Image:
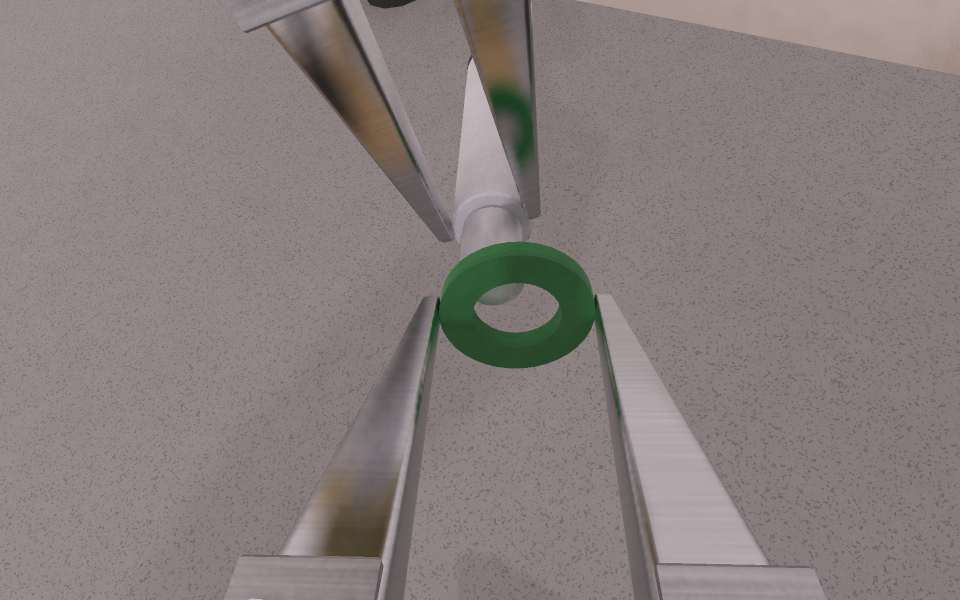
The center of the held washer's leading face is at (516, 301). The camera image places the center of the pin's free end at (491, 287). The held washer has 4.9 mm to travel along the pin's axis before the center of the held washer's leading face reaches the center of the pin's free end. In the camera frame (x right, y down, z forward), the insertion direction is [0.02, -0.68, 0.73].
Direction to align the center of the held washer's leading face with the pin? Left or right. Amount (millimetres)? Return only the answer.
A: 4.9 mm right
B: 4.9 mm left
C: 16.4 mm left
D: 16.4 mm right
B

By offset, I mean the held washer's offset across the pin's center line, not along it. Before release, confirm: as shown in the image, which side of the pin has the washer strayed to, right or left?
Right

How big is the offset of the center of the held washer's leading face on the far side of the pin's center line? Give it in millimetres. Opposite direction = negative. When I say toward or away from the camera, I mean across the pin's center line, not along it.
-0.3

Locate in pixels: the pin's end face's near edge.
(490, 268)

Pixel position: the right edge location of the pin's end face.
(516, 286)

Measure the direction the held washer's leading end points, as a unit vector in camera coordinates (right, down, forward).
[0.02, -0.68, 0.73]

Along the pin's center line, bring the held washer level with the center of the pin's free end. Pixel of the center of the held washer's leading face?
(515, 285)
